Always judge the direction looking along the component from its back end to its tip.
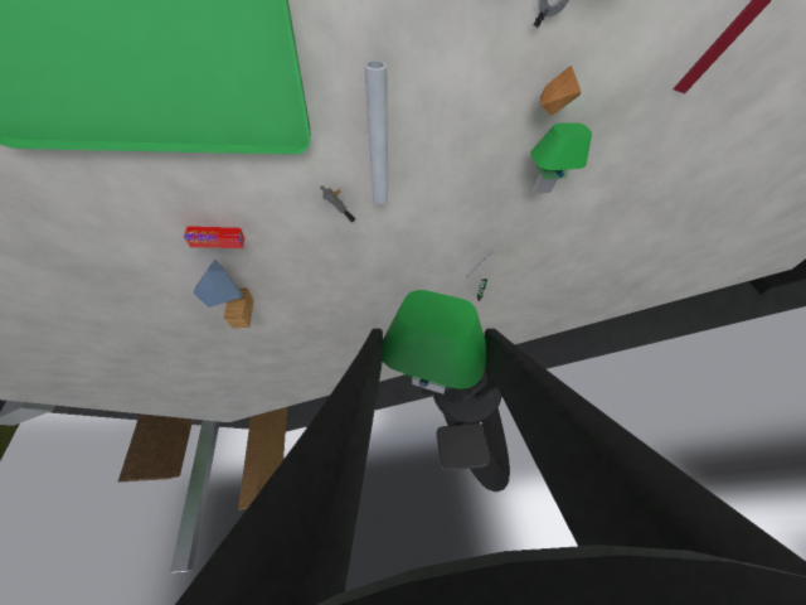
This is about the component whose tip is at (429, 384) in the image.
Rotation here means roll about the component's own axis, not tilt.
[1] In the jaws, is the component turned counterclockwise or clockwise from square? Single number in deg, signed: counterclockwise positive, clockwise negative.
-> -18.7
